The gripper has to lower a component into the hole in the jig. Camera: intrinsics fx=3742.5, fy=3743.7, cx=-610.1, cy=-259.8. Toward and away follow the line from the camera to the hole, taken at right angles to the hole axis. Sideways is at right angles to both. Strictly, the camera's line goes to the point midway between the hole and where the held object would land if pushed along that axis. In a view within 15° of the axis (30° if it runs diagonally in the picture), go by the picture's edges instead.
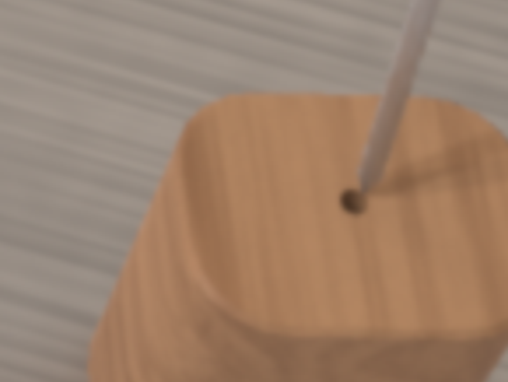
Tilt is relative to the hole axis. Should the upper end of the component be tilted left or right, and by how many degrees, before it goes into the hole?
Right, 5.0 degrees
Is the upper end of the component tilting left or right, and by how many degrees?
Left, 5.0 degrees
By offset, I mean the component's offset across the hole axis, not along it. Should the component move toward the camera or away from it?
toward
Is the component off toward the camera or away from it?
away
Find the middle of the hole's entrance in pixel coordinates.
(353, 201)
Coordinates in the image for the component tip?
(363, 193)
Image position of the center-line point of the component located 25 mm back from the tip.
(413, 41)
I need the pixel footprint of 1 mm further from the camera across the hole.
9.4
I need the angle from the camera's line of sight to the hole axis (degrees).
32.8°
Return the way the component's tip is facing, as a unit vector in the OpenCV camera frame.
[0.04, 0.61, 0.80]
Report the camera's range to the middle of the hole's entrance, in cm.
34.8 cm
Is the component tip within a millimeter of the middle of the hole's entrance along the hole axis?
Yes
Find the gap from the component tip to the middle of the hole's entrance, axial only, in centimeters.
0.02 cm
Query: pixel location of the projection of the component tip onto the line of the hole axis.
(354, 200)
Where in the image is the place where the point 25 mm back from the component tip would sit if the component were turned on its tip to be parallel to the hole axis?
(439, 49)
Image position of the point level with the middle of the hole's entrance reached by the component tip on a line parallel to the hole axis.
(363, 193)
